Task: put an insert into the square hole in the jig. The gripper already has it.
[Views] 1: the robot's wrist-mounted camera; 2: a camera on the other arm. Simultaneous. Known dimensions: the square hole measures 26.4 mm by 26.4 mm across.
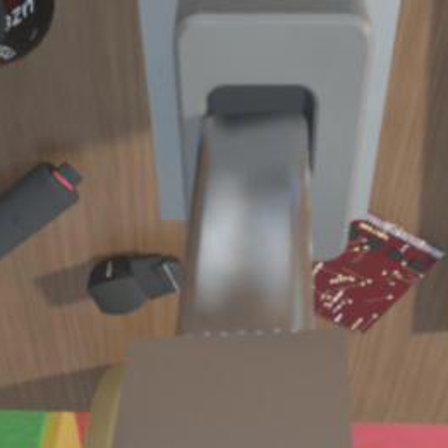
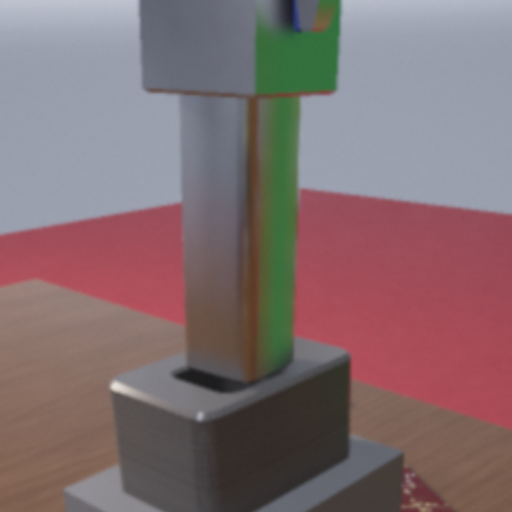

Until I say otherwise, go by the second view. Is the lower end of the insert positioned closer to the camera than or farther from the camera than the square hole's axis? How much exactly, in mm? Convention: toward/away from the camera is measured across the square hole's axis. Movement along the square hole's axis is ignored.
Farther, 3 mm

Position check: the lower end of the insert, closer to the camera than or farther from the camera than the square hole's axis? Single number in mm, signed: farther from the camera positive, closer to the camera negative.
3

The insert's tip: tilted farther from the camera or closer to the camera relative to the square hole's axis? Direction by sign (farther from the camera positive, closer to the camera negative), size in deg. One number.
0

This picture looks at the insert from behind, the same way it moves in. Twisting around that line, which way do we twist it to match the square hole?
Clockwise.

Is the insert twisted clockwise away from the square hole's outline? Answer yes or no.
No

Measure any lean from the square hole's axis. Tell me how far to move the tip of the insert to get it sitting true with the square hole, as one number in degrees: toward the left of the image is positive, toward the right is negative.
-3°

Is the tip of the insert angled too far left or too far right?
Too far left

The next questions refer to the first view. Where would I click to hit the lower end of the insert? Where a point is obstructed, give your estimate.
(256, 157)

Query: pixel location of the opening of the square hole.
(259, 139)

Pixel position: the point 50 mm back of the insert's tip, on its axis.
(251, 297)

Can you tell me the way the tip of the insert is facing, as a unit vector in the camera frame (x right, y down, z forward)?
[0.03, -0.80, 0.60]

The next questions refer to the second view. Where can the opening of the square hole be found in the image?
(228, 371)

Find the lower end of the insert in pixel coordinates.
(239, 365)

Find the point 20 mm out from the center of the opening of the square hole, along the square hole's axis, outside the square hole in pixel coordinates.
(225, 307)

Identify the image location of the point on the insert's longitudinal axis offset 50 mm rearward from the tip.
(240, 196)

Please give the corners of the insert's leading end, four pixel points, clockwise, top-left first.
(184, 367), (233, 347), (293, 363), (246, 385)

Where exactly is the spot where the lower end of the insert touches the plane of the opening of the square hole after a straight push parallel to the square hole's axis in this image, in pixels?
(240, 367)

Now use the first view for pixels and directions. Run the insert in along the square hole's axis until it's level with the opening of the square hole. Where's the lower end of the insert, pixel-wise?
(256, 155)

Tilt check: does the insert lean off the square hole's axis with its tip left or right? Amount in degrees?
Right, 2°

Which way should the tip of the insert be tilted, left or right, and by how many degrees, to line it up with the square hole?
Left, 2 degrees
